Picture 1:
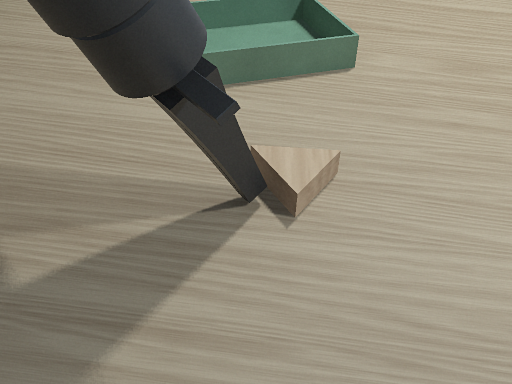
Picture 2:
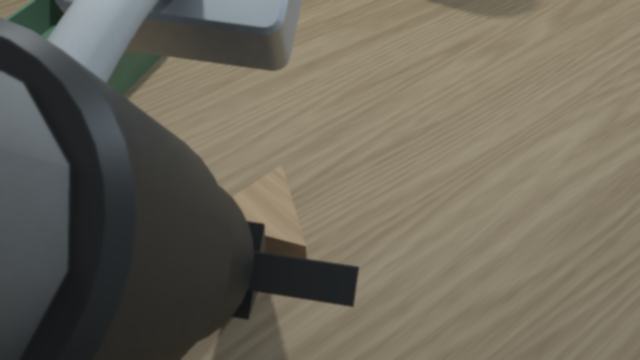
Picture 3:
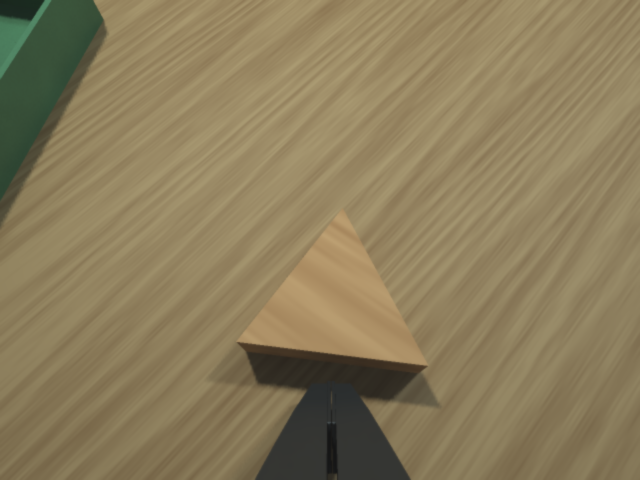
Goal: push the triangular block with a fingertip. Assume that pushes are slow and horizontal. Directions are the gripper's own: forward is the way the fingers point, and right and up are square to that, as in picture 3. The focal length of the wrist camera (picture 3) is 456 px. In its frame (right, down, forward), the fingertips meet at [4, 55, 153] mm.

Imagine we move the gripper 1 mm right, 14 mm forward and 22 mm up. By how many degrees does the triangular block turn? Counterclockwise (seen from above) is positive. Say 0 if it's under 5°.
0

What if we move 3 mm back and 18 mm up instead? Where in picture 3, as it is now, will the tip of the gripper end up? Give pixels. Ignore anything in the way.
[330, 357]
